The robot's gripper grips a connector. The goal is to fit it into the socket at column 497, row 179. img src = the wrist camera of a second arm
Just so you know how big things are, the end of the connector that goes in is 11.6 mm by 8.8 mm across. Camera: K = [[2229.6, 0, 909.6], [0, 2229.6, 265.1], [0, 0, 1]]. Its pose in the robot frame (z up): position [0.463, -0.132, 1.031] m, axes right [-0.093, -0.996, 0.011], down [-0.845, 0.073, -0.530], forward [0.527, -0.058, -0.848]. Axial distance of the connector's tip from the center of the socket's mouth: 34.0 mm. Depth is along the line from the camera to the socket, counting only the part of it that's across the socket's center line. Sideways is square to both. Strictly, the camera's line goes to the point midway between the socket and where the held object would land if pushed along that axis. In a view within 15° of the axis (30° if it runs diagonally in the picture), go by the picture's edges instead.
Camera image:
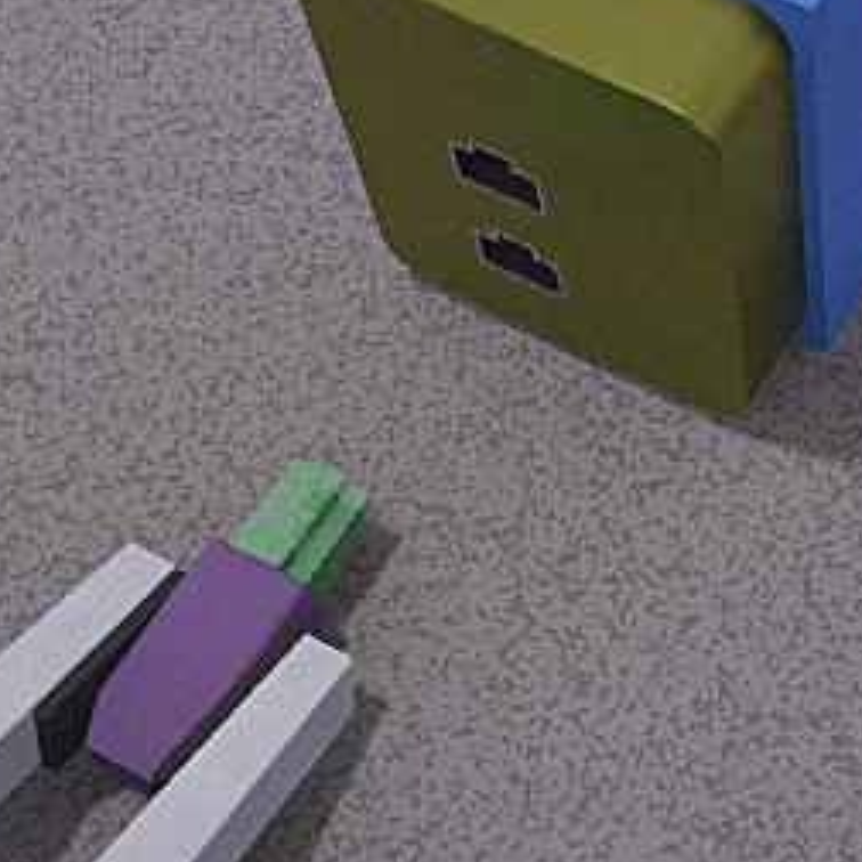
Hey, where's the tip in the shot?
(338, 484)
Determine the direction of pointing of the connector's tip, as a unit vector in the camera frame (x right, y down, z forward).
[0.45, -0.75, 0.48]
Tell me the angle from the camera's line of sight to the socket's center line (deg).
66°
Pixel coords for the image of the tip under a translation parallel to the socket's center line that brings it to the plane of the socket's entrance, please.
(481, 286)
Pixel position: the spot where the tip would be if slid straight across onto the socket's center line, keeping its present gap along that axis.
(340, 392)
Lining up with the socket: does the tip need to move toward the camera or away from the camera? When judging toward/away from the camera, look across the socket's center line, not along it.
Toward
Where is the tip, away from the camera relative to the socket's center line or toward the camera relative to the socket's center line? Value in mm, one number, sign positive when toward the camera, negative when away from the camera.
-32.2
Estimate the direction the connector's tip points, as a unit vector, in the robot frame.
[0.84, -0.54, 0.00]
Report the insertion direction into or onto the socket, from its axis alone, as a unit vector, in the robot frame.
[0.84, -0.54, 0.00]
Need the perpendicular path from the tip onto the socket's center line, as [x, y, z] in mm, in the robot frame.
[-4.4, -6.9, 31.8]
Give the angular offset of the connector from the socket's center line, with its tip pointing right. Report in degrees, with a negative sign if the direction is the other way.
0
